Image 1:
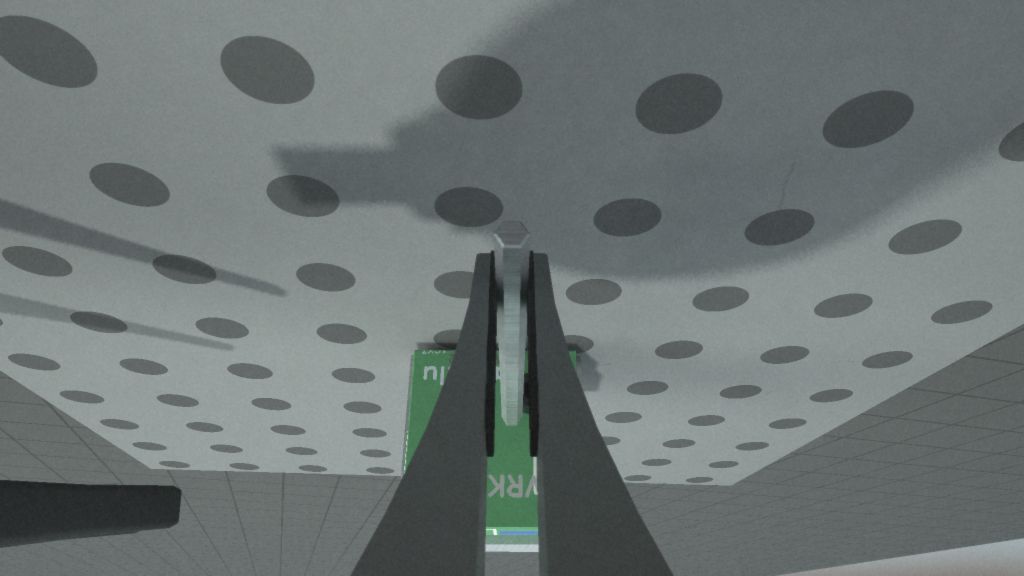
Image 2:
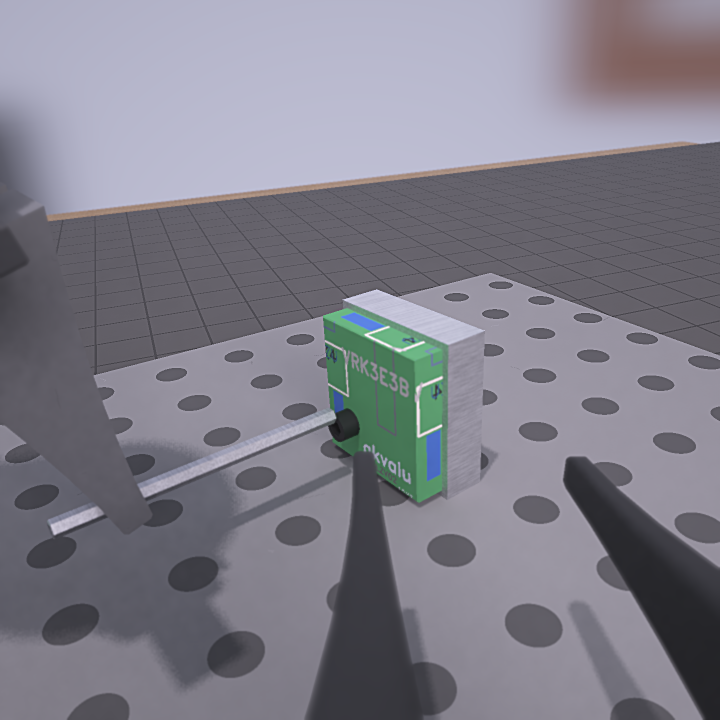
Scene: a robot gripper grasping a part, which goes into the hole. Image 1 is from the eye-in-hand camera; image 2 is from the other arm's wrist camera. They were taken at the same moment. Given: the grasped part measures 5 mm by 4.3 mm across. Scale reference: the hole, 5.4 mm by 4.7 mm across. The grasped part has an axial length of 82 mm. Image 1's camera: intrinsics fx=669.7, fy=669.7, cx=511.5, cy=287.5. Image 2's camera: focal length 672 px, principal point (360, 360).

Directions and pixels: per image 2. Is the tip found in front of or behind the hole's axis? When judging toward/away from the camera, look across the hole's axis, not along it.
In front
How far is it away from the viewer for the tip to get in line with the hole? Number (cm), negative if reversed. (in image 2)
0.91
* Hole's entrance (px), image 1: (532, 389)
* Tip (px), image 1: (512, 417)
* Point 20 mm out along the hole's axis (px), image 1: (534, 359)
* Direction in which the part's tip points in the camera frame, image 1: [0.00, 0.48, 0.88]
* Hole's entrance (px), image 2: (335, 428)
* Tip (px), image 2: (332, 414)
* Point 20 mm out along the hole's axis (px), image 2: (281, 451)
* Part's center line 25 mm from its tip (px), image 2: (259, 444)
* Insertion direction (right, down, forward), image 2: [0.80, -0.29, 0.53]
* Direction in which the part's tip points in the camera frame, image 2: [0.80, -0.29, 0.53]
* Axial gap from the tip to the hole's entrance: 0.41 cm
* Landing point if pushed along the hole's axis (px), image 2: (343, 410)
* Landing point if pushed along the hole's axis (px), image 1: (512, 422)
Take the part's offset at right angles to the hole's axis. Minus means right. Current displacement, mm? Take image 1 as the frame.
4.7 mm
